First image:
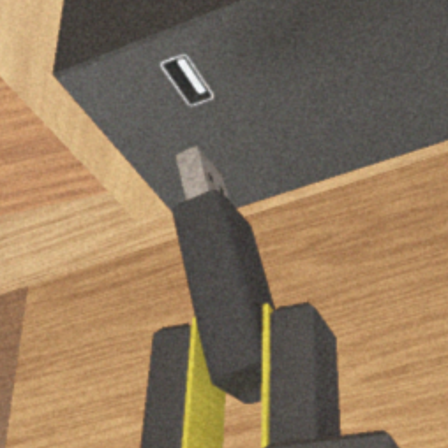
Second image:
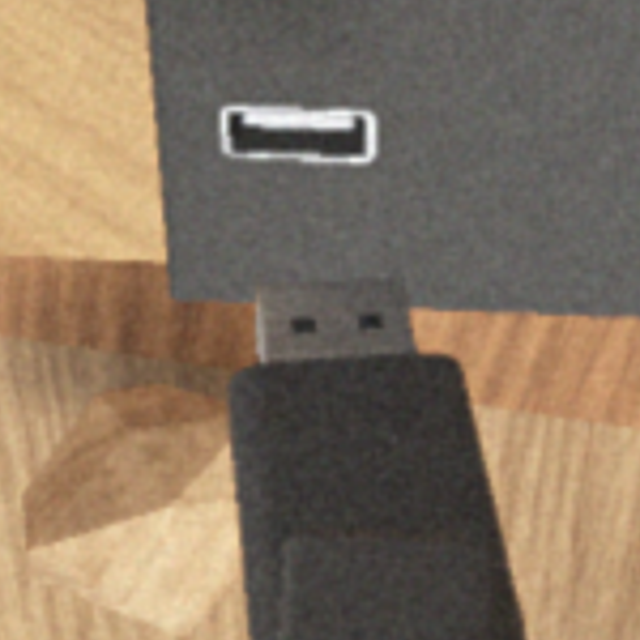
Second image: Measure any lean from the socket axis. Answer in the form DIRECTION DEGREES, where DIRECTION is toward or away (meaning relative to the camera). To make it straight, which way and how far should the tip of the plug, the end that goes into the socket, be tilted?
toward 8

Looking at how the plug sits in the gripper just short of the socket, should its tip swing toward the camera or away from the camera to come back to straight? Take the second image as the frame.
Its tip should swing 8° toward the camera.

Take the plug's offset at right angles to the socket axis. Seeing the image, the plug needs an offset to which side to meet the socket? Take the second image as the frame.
The left

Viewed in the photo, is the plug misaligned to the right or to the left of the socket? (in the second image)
Right

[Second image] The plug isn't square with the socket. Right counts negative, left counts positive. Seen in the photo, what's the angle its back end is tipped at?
-9°

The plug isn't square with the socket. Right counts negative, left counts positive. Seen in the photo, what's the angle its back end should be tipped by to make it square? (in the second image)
9°
